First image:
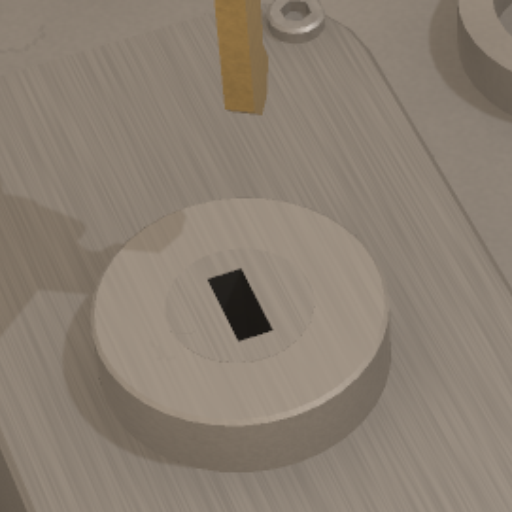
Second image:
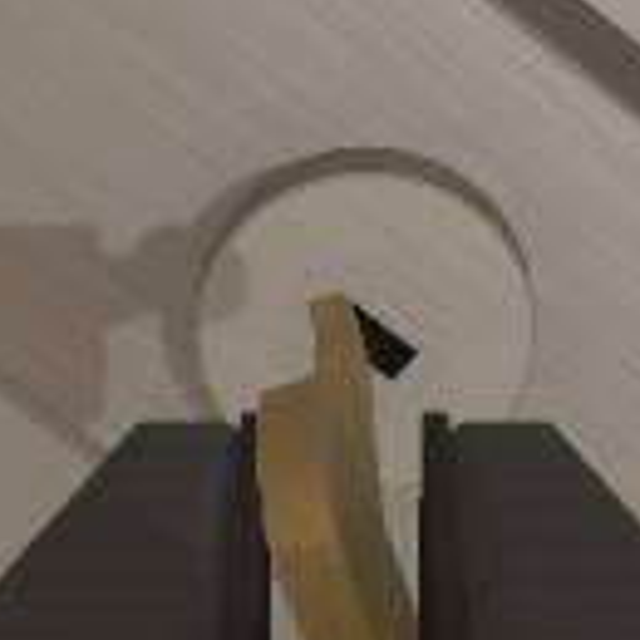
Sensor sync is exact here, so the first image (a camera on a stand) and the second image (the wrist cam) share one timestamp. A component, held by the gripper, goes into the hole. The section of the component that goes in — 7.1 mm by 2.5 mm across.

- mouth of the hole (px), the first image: (239, 304)
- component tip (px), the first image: (249, 104)
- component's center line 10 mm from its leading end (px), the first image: (242, 19)
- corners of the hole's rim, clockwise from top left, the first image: (206, 279), (241, 268), (273, 330), (238, 342)
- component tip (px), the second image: (336, 315)
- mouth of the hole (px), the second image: (366, 337)
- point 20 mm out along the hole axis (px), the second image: (368, 436)
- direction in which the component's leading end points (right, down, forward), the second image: [-0.02, -0.36, 0.93]
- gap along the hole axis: 17 mm
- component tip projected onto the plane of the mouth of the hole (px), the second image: (336, 240)
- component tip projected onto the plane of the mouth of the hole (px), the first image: (262, 236)
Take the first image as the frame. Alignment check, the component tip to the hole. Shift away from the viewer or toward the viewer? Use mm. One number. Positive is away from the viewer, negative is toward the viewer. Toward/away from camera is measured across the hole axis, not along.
-8
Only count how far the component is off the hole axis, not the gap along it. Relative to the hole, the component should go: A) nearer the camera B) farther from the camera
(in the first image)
A
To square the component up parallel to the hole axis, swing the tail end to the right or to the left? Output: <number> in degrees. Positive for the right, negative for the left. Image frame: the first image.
-0.2
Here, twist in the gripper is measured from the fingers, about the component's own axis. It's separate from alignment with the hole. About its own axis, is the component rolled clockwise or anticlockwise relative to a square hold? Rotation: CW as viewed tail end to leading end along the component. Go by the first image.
anticlockwise
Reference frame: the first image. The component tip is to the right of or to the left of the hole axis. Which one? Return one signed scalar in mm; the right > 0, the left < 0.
3
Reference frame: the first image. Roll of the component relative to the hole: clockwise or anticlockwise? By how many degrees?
clockwise, 31.8 deg
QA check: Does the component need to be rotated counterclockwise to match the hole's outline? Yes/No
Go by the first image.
Yes
